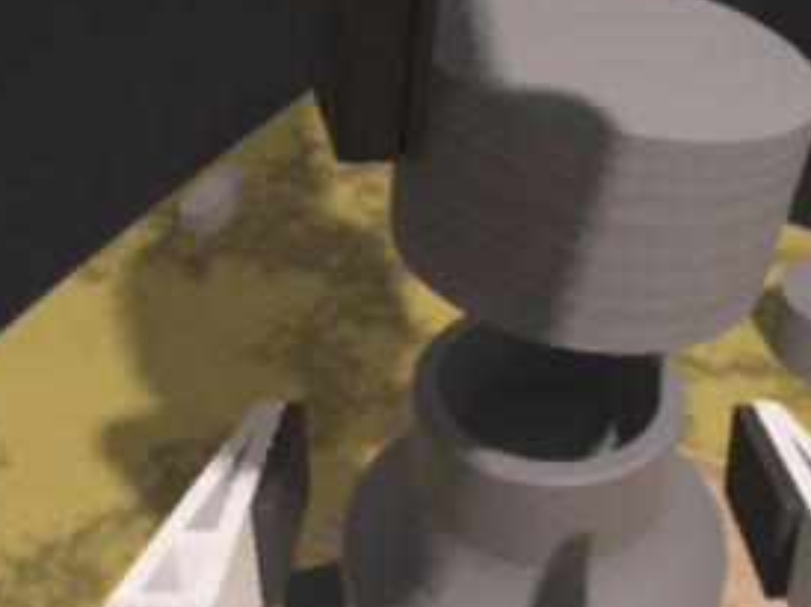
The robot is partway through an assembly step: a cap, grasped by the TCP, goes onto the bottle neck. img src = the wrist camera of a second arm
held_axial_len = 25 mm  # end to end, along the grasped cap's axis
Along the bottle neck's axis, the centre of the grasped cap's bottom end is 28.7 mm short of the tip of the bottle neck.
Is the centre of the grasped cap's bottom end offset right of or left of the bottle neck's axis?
right

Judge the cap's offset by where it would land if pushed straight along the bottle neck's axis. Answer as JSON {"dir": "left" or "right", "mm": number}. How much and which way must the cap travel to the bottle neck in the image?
{"dir": "left", "mm": 2.0}

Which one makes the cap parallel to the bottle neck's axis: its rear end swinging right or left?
left

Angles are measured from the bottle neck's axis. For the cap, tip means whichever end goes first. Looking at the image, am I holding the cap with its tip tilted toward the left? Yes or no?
Yes

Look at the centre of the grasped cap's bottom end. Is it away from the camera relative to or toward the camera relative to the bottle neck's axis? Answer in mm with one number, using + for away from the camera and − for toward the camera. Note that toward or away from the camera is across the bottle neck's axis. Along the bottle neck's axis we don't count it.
-5.6

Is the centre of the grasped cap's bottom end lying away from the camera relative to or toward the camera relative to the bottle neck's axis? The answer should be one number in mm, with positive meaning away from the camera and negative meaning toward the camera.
-5.6

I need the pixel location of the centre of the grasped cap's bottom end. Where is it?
(578, 234)

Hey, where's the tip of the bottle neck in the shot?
(549, 380)

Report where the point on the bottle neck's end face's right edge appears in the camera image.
(681, 392)

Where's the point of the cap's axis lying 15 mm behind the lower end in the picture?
(601, 124)

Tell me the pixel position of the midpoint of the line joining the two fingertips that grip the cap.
(600, 118)

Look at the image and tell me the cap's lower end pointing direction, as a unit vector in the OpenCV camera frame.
[-0.12, 0.72, 0.68]

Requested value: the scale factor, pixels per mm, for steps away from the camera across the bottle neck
4.8

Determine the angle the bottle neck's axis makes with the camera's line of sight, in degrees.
48°

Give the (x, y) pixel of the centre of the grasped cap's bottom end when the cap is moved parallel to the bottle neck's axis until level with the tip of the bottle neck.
(561, 409)

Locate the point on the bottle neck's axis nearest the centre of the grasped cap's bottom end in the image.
(564, 208)

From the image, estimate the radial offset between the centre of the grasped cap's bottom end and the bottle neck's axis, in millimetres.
5.9 mm
